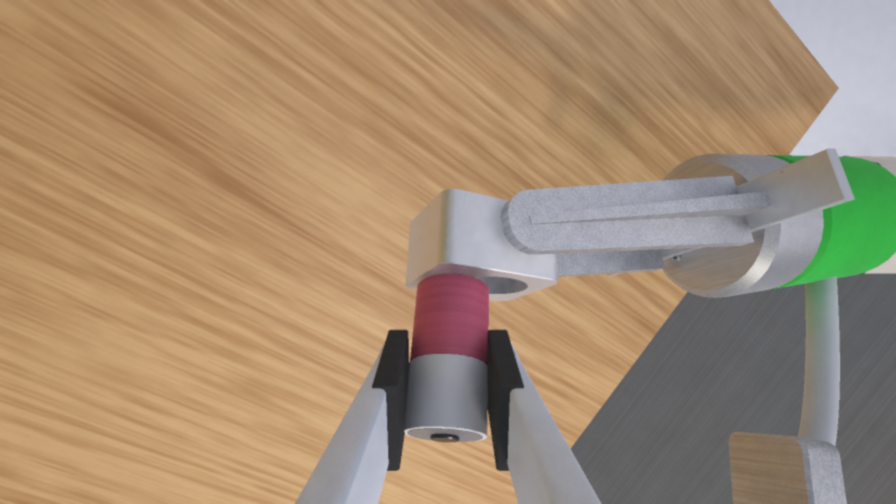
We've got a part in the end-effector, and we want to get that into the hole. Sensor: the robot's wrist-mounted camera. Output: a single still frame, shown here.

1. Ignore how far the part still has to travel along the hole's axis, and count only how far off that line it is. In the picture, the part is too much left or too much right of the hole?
Too much left
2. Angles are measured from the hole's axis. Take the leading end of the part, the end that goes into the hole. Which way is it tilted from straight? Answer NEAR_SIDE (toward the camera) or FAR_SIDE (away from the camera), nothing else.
FAR_SIDE
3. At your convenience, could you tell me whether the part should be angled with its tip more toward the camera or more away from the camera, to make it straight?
Toward
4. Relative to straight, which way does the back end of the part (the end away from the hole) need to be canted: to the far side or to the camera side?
Far side
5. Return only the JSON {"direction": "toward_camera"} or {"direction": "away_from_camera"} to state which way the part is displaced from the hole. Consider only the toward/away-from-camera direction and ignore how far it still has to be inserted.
{"direction": "toward_camera"}
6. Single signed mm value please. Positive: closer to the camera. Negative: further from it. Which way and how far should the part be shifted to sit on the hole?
-3
